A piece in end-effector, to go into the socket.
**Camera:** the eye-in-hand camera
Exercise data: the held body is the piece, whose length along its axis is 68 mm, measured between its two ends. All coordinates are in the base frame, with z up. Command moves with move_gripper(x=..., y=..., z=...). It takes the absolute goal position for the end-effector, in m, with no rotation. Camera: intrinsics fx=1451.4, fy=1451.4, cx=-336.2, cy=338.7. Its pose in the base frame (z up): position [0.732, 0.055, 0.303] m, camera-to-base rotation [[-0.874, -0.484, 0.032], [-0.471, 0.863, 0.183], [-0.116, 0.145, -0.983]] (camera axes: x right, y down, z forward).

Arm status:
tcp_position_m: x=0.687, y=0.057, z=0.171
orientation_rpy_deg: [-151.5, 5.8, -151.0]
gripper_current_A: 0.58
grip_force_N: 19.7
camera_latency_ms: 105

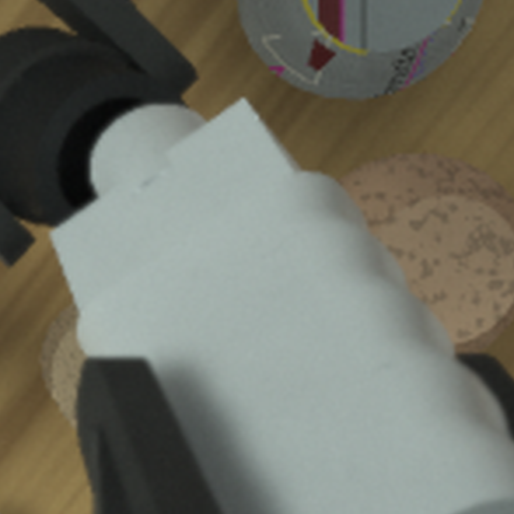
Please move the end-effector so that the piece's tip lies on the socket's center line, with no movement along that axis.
move_gripper(x=0.689, y=0.059, z=0.172)
